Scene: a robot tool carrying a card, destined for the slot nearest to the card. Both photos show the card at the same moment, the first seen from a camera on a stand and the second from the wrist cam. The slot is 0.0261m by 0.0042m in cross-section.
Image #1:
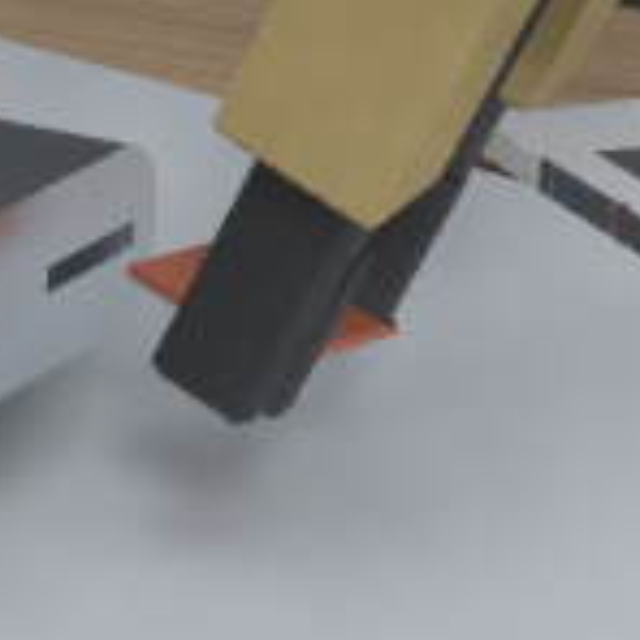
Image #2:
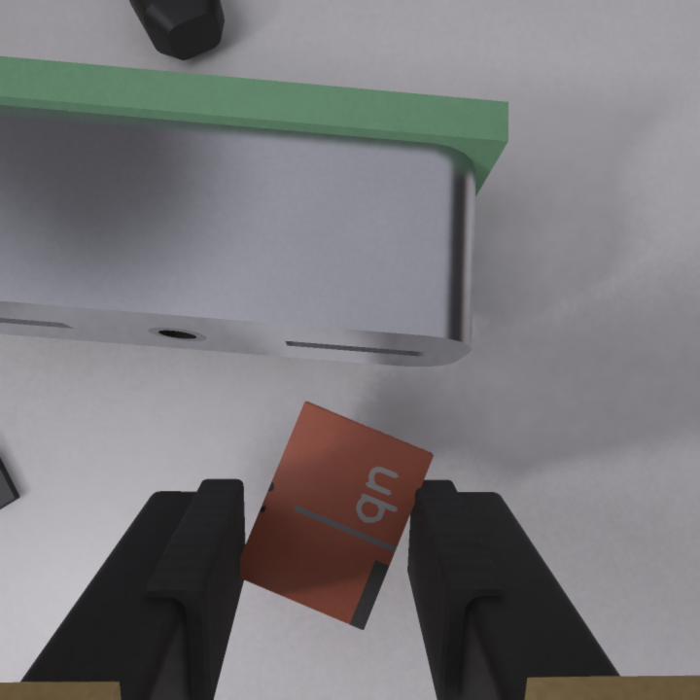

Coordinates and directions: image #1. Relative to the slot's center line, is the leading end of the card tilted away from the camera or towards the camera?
away

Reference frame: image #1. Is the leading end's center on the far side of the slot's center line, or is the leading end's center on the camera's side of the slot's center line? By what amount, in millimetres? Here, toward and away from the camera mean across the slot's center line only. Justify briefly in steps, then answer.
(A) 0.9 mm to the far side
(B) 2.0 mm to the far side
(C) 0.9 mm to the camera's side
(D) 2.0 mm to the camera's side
Image #1: leading end at (186, 254), slot at (91, 256)
Image #2: leading end at (369, 426), slot at (356, 349)
Let g be the gap along the axis, d the offset away from image #1's camera, and s the offset downward in image #1
s ≈ -3.2 mm
In image #1 it looks 13.5 mm out along the axis: 0.89 g + 0.46 d = 13.5
In image #2 it looks 3.1 mm across the axis (right is positive): 0.91 d - 0.41 s = 3.1
Solving: g = 14.2 mm, d = 2.0 mm
So: B

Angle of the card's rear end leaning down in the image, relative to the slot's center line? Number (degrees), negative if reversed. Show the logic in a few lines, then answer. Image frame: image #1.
Leading end at (186, 254)
30 mm back along its center line: (331, 339)
If it were straight, that would be at (372, 292)
The difference has a component of 54.6 px down in the image
At about 7.02 px/mm, that's 54.6 / 7.02 = 7.8 mm
Its rear end leans asin(7.8 / 30) = 15° that way, so its leading end points up in the image
So: 15
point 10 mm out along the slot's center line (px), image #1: (151, 268)
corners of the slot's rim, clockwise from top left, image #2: (285, 340), (429, 352), (424, 356), (287, 345)
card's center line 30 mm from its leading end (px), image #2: (302, 589)
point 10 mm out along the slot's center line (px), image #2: (352, 403)
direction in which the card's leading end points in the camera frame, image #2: [0.38, -0.92, 0.04]
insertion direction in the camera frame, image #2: [0.08, -0.98, 0.20]
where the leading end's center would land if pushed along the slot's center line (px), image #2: (374, 347)
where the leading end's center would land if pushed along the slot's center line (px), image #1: (101, 236)

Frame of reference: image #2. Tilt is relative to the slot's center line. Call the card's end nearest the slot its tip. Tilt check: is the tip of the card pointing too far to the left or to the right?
right

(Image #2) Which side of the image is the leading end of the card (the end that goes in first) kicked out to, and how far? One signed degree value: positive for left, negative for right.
-18°
